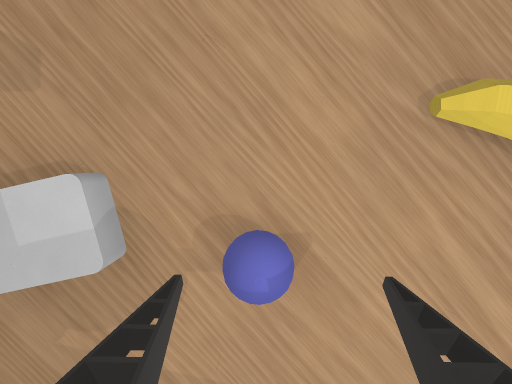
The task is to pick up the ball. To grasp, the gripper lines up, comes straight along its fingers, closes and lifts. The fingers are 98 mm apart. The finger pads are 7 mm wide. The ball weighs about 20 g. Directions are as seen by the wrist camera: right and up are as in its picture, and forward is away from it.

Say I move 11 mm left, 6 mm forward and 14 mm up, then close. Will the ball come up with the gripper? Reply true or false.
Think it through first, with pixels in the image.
Open fingertips: (164, 247) and (356, 249)
Their height above the table: 33 mm
Way in: clear.
The fingers overlap it by 7 mm from their tips.
They meet a corner or a slope.
That's too steep for friction to hold.
Answer: false

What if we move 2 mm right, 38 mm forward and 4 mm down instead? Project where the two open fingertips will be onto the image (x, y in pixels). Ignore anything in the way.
(201, 266) and (358, 268)

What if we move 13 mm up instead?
(182, 253) and (383, 255)

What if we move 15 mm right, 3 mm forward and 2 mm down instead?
(213, 281) and (410, 283)

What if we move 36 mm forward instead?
(197, 260) and (356, 262)

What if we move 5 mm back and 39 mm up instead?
(179, 199) and (389, 199)
